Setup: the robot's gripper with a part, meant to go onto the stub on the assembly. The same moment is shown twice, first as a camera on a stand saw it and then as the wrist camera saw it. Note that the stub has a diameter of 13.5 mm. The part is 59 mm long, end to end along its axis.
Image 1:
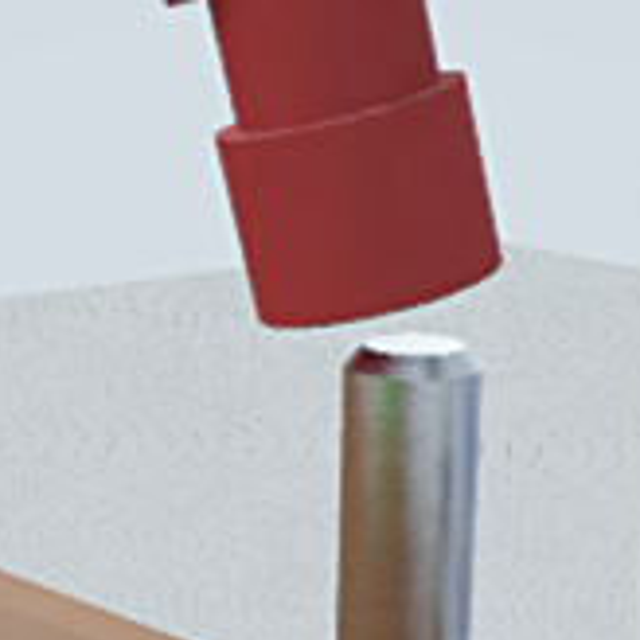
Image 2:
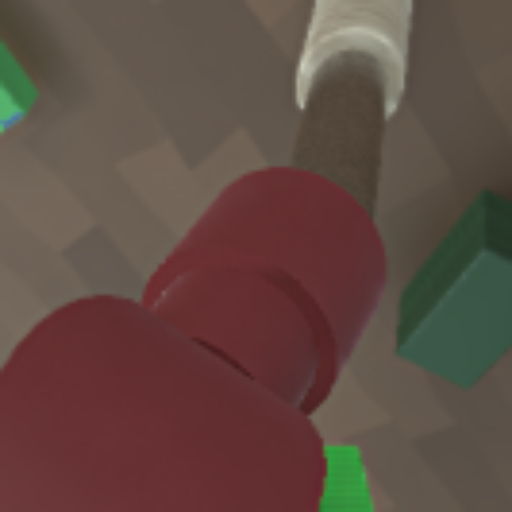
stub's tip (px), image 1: (413, 344)
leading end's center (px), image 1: (380, 291)
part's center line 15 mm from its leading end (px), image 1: (345, 134)
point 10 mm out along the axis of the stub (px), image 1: (417, 236)
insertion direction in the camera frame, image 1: [-0.02, 0.91, 0.40]
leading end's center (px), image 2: (291, 261)
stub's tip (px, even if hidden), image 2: (313, 286)
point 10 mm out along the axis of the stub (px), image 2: (304, 333)
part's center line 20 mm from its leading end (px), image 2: (226, 355)
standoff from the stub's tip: 3.8 mm
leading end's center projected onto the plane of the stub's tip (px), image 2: (295, 244)
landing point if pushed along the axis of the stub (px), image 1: (379, 331)
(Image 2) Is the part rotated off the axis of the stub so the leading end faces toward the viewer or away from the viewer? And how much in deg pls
toward, 1.2°
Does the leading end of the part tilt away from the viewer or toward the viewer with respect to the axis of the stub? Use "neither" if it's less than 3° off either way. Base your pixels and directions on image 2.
neither
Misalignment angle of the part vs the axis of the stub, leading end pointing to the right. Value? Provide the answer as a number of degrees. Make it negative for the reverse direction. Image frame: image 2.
14.4
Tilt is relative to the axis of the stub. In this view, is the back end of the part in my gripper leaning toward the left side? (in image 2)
Yes
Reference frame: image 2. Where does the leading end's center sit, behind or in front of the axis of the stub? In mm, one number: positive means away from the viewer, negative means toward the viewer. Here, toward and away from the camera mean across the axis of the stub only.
-5.7
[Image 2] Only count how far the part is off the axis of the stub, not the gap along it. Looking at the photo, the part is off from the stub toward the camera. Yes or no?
Yes
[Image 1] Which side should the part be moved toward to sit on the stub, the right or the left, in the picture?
right
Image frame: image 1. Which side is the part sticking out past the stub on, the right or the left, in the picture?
left
